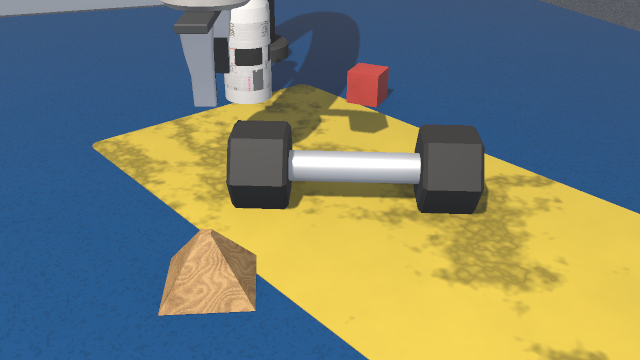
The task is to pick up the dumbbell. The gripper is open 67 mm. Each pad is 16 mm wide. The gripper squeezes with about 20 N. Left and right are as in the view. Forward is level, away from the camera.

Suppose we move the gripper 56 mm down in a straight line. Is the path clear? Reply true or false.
true
